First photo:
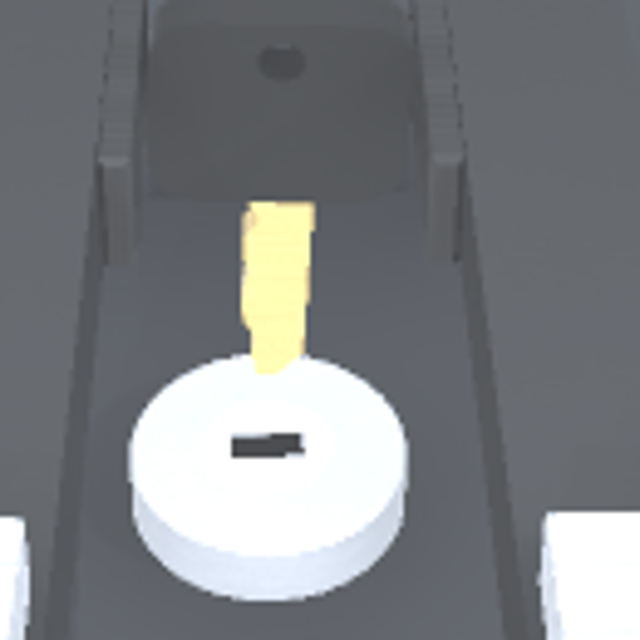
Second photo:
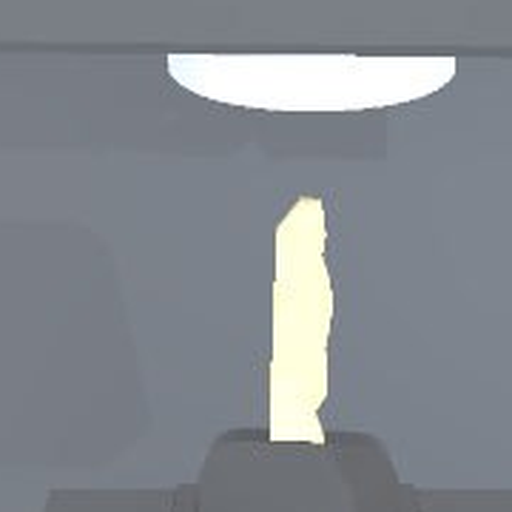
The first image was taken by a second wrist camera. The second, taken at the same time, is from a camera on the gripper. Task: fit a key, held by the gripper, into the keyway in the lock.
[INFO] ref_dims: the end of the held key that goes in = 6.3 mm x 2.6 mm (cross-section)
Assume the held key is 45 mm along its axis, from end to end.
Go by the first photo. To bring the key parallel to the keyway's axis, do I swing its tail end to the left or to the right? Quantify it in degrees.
2° left
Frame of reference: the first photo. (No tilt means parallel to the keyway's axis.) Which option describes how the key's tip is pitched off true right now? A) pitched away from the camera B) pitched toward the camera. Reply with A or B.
A
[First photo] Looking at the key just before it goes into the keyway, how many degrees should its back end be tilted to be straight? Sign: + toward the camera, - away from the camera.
-11°
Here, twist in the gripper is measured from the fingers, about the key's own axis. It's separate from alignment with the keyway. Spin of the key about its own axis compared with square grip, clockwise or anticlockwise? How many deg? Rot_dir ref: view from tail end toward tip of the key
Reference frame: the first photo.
0°
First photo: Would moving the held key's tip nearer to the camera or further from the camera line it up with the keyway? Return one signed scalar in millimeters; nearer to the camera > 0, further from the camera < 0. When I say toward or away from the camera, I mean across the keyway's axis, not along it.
-1.6
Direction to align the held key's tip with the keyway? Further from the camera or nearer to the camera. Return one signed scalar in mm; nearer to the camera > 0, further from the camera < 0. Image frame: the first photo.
-1.6
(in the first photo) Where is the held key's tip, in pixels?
x=266, y=361
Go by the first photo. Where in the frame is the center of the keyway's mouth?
x=267, y=446
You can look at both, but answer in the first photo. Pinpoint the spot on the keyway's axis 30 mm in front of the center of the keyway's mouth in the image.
x=263, y=198
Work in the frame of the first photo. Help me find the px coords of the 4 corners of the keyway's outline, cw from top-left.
x=231, y=435, x=302, y=433, x=304, y=456, x=232, y=458
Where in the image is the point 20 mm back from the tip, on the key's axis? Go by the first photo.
x=273, y=220
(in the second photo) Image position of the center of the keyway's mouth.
x=311, y=68
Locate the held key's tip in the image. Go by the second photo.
x=311, y=200
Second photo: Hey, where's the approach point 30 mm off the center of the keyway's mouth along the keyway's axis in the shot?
x=309, y=353
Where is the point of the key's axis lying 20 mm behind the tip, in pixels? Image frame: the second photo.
x=302, y=396
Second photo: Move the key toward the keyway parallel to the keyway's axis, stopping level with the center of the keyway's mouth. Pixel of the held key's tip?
x=311, y=73
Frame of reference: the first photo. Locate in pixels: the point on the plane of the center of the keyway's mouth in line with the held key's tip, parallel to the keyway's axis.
x=267, y=458
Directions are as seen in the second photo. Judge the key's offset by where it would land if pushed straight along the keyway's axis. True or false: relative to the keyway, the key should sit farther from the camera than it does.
True
